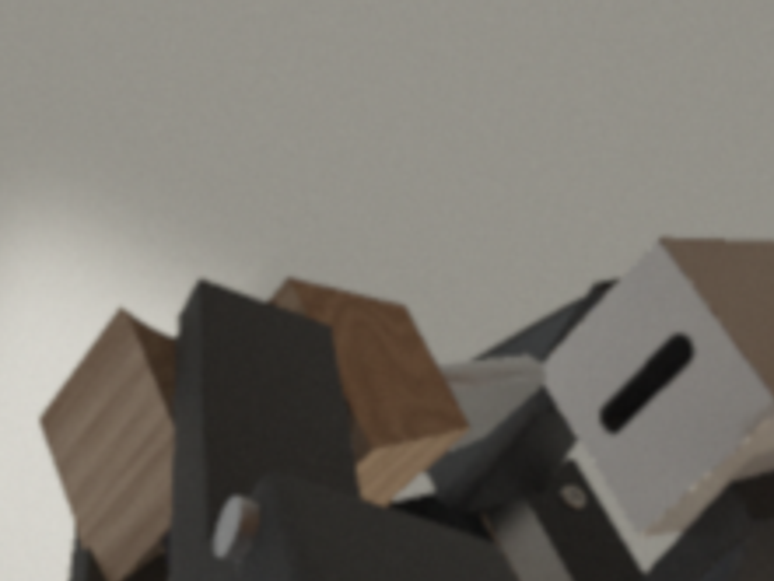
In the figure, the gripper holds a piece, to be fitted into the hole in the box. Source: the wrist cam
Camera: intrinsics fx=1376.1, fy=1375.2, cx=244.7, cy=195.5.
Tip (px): (507,400)
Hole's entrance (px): (645,384)
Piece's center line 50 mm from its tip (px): (216,439)
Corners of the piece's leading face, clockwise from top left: (468,422), (538,358), (549,378), (478,441)
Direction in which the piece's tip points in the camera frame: [0.79, 0.00, 0.61]
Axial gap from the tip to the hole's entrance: 26.6 mm
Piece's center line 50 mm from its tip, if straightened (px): (204,420)
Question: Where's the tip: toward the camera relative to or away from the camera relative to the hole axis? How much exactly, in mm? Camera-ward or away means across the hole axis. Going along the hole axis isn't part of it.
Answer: Away, 2.1 mm
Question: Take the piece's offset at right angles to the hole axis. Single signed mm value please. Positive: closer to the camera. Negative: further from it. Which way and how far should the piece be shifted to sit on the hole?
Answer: 2.1
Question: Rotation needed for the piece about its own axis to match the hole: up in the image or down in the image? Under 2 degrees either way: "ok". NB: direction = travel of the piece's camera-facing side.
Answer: Up
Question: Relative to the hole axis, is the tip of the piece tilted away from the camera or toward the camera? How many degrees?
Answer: Away, 2 degrees
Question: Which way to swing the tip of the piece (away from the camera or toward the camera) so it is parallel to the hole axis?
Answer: Toward
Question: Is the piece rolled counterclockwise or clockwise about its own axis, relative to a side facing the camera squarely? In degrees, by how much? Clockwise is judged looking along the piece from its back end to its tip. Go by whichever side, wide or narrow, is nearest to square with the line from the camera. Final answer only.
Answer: Counterclockwise, 26 degrees
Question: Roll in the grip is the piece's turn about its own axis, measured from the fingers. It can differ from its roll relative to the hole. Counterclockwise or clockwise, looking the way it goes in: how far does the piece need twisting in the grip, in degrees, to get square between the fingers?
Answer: counterclockwise, 13 degrees
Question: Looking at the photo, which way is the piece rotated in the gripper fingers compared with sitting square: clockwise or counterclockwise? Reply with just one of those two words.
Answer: clockwise
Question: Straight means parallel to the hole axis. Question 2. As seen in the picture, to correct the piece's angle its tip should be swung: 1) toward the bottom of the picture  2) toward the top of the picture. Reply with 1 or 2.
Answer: 1
